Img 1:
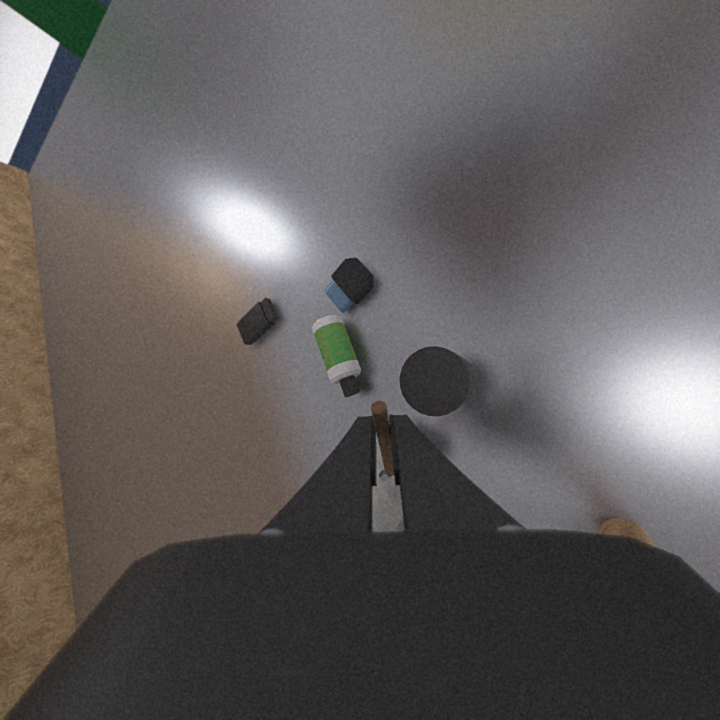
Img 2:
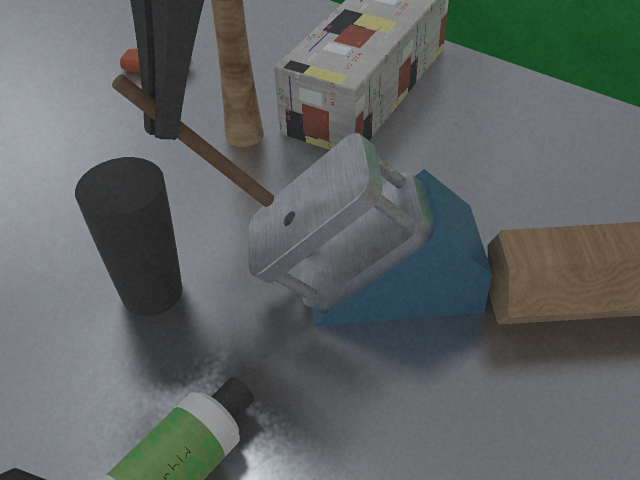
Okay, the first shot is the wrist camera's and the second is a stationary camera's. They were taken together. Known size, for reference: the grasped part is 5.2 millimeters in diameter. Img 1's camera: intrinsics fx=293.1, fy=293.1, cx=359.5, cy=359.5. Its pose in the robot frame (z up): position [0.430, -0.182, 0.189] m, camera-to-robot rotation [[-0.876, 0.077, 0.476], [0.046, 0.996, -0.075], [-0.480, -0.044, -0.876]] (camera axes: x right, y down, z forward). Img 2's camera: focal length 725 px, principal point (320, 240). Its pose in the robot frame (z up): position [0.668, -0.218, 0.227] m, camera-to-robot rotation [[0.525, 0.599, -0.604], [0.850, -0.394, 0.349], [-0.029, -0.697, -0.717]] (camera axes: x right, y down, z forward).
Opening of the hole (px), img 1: (384, 475)
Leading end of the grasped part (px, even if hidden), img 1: (390, 471)
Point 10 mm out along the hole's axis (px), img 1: (384, 467)
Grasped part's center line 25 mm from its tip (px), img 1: (387, 454)
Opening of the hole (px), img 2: (289, 218)
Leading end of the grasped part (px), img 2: (269, 201)
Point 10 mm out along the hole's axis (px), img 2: (268, 205)
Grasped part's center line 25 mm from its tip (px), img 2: (219, 161)
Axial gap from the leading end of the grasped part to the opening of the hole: 8.9 mm
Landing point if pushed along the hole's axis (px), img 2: (287, 213)
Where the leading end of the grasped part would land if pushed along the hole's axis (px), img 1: (390, 477)
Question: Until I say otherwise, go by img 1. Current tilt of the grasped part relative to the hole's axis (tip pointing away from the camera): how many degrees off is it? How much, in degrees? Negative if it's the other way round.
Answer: 5
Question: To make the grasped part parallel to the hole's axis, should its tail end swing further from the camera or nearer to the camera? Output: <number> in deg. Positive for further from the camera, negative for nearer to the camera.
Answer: 5
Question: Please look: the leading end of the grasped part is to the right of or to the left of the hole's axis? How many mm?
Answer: 3.0 mm right
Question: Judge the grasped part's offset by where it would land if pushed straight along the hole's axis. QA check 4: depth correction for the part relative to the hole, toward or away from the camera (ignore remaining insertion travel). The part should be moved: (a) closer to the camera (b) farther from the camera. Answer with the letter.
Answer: b
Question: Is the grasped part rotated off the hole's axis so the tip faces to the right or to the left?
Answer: Right
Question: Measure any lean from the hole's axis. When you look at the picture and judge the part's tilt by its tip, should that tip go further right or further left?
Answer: The tip should go further left.
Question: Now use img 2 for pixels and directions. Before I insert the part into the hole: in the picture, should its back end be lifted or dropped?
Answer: Dropped
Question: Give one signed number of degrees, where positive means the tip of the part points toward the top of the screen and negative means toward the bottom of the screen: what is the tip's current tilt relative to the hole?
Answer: -5
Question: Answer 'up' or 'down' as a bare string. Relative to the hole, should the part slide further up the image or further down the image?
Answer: down
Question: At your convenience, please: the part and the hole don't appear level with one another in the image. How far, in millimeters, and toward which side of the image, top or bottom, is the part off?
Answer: Toward the top, 1.3 mm
